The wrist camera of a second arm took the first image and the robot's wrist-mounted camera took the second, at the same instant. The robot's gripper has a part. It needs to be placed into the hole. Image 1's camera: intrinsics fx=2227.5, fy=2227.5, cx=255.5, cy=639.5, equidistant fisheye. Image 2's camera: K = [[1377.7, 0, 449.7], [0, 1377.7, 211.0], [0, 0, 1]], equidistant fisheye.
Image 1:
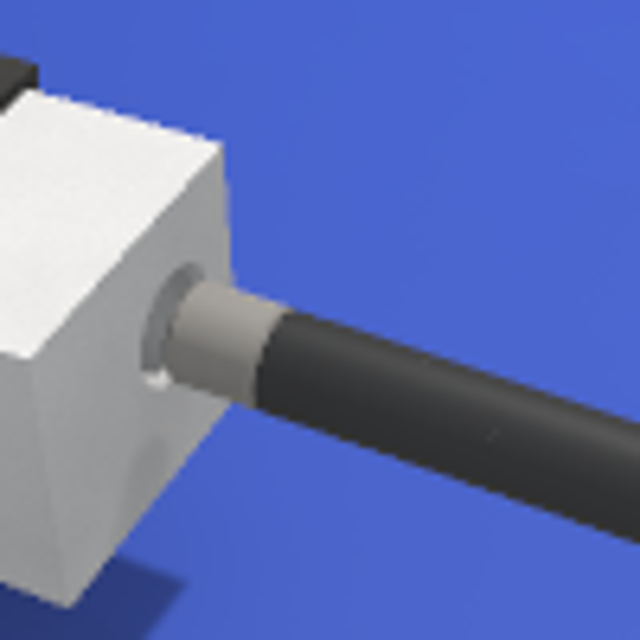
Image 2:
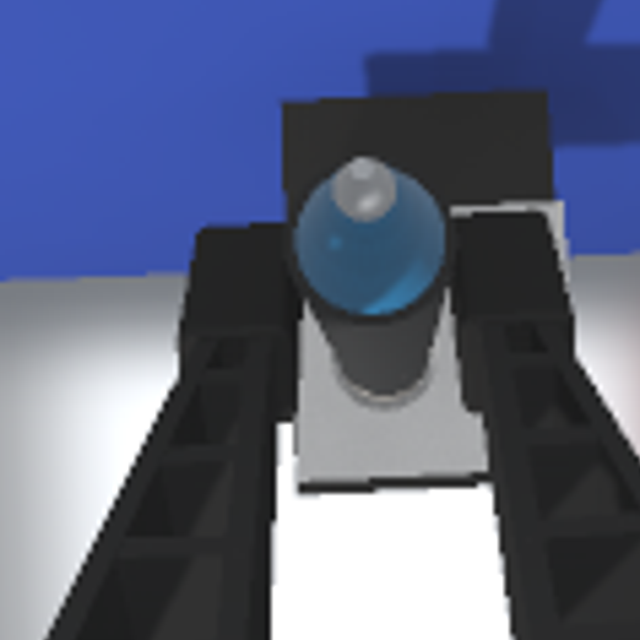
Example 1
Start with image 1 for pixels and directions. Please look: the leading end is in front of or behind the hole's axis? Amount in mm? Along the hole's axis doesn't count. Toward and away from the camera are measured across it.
0.1 mm in front
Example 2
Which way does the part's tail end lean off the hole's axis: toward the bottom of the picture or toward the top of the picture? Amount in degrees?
0°
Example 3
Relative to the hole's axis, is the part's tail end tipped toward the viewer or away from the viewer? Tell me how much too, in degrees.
0°
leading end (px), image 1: [186, 330]
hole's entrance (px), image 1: [174, 325]
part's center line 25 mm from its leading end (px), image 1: [358, 387]
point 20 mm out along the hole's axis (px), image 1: [309, 371]
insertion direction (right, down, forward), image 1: [-0.87, -0.34, 0.35]
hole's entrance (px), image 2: [384, 358]
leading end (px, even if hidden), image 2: [385, 357]
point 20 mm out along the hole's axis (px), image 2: [383, 347]
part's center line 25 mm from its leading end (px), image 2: [383, 342]
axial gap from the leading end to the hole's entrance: 1.9 mm
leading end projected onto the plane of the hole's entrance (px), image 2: [385, 358]
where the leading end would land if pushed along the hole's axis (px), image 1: [174, 326]
